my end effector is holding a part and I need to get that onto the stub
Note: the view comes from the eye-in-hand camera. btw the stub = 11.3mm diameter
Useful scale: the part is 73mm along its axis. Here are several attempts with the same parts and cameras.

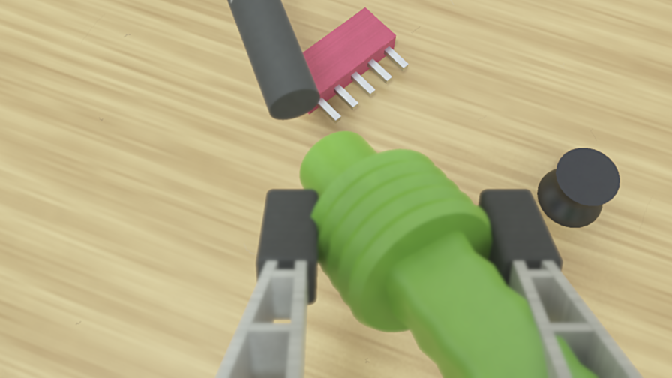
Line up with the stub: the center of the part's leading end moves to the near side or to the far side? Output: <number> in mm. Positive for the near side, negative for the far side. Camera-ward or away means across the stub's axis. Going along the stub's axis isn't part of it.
+3.3

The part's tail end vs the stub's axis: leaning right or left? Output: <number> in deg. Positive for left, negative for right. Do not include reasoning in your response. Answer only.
-13
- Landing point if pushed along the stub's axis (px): [311, 106]

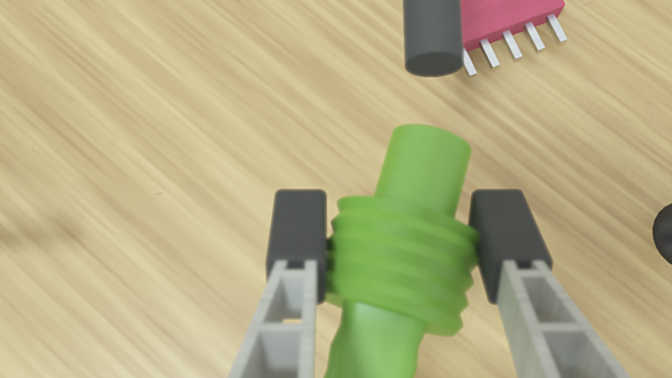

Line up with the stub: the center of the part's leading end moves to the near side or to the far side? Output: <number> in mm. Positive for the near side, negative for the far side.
+7.1

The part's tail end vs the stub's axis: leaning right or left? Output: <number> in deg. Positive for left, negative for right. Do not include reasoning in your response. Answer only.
+16
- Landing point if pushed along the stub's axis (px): [429, 80]
